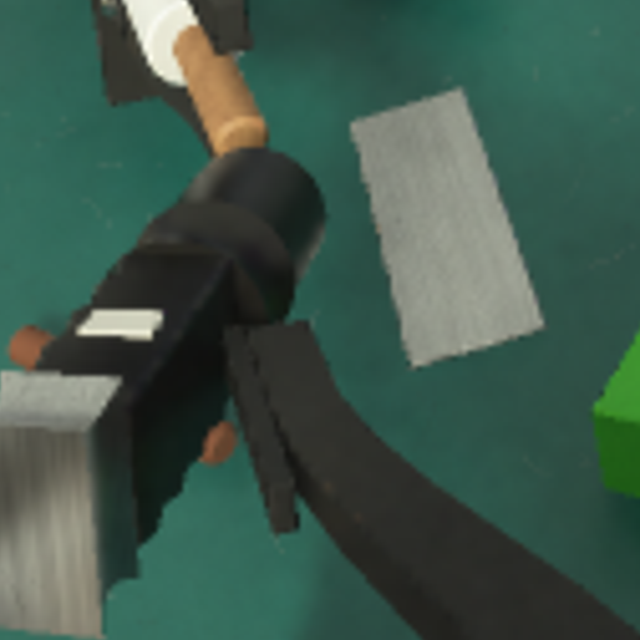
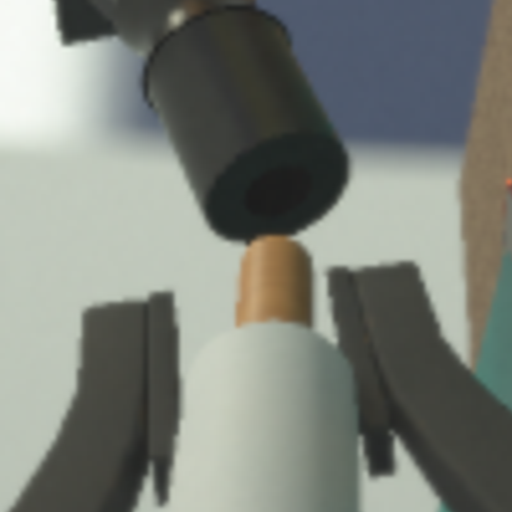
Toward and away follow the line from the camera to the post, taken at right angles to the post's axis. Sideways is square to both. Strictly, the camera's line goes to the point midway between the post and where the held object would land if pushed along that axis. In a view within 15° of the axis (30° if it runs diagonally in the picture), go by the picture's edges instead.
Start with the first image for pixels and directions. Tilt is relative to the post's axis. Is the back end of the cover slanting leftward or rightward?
It slants leftward.

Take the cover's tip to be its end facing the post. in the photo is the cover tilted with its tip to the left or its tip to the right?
right

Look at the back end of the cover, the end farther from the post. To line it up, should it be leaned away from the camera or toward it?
Away

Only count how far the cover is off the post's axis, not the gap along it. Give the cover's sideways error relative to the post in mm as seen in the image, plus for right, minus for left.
-2.0 mm

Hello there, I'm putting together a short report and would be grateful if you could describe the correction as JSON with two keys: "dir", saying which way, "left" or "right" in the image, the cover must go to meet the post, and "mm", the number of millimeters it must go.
{"dir": "right", "mm": 2.0}

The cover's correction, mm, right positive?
2.0 mm
